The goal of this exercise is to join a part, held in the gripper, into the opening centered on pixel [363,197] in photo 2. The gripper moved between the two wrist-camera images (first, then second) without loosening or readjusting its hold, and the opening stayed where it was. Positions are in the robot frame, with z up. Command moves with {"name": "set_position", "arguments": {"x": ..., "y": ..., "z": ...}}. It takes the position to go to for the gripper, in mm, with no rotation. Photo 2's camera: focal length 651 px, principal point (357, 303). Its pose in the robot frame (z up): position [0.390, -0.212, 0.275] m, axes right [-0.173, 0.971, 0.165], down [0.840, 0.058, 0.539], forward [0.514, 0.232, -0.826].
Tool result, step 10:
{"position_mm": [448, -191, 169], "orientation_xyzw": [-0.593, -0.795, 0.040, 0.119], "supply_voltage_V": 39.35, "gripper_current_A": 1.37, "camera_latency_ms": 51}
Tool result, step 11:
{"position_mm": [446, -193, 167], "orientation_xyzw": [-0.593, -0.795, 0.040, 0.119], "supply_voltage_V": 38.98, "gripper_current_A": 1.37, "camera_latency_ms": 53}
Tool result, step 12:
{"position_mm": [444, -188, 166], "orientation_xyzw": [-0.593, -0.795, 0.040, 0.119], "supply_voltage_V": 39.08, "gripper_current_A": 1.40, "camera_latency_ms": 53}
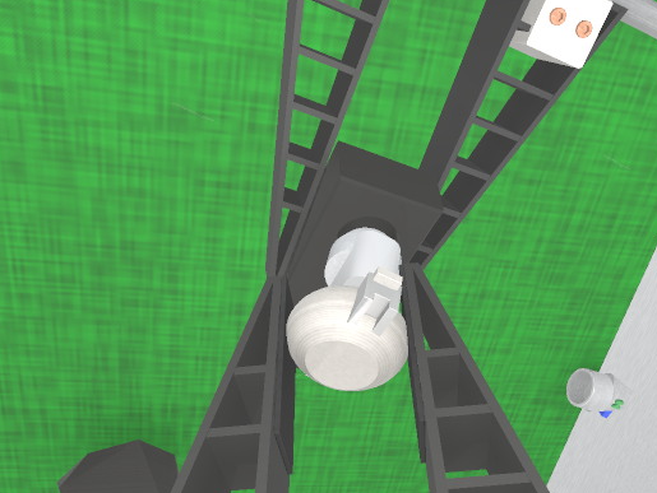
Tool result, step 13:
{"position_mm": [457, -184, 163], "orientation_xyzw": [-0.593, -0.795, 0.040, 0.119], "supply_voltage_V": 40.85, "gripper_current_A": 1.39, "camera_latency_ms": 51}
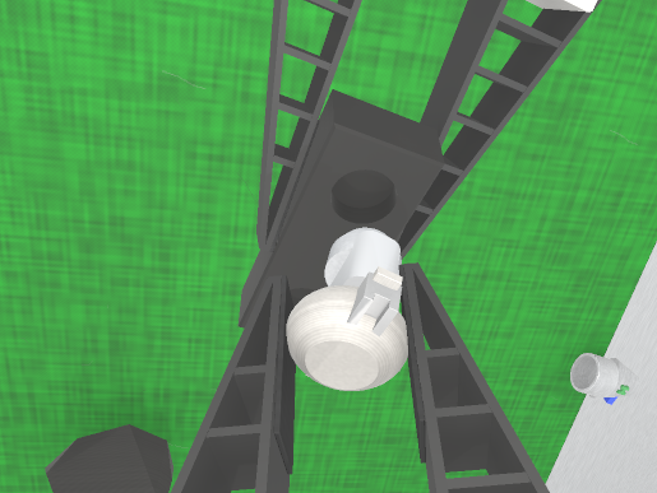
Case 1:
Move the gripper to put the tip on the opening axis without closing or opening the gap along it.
{"name": "set_position", "arguments": {"x": 461, "y": -183, "z": 162}}
